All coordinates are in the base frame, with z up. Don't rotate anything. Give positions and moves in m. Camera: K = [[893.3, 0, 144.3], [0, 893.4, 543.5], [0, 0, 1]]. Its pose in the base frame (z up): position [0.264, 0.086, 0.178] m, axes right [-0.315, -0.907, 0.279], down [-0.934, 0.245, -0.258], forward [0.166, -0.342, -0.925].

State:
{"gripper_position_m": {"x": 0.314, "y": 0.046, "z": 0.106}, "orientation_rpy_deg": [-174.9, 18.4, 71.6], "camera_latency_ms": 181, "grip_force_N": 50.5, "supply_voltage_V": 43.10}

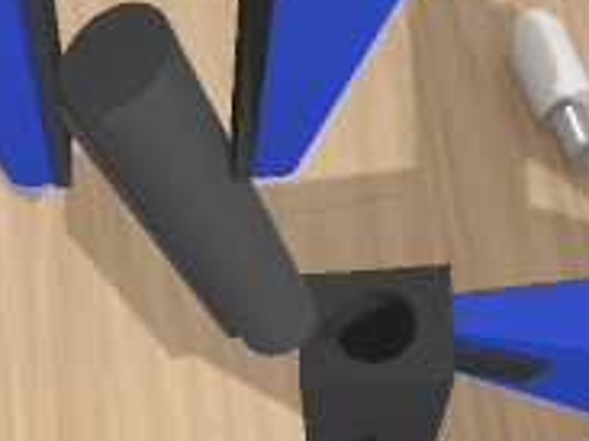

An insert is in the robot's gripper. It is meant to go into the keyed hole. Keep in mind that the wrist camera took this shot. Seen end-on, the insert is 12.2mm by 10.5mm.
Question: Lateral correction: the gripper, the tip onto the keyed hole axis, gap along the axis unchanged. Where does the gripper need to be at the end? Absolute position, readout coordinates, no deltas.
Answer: {"x": 0.310, "y": 0.035, "z": 0.112}
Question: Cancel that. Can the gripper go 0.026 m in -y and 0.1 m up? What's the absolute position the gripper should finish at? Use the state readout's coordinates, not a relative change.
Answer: {"x": 0.314, "y": 0.020, "z": 0.206}
